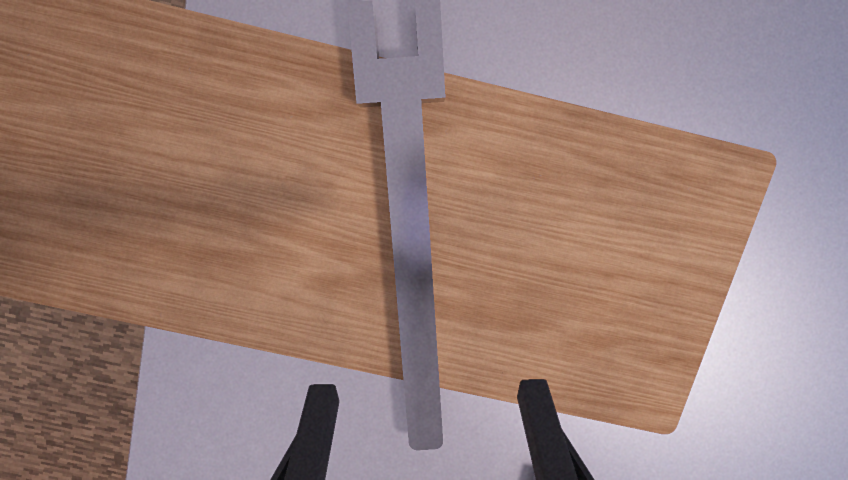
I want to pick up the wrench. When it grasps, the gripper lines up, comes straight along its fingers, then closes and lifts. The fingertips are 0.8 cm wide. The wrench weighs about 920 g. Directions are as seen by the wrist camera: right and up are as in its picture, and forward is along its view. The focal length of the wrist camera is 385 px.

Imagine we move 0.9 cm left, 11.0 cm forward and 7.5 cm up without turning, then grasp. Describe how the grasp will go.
It's held firmly, and lifts cleanly.

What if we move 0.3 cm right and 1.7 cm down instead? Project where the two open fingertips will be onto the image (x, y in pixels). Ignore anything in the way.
[346, 441] and [526, 437]

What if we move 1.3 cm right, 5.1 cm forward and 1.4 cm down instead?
[387, 380] and [518, 377]

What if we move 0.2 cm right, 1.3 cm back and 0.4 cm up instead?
[333, 397] and [532, 392]

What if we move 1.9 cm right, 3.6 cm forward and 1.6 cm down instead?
[398, 396] and [541, 392]

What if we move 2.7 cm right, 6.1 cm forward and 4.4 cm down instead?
[418, 431] and [542, 428]

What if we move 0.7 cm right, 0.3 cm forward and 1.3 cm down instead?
[360, 426] and [536, 422]

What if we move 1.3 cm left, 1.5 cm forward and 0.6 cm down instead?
[313, 392] and [474, 388]

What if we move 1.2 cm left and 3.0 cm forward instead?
[325, 365] and [473, 361]
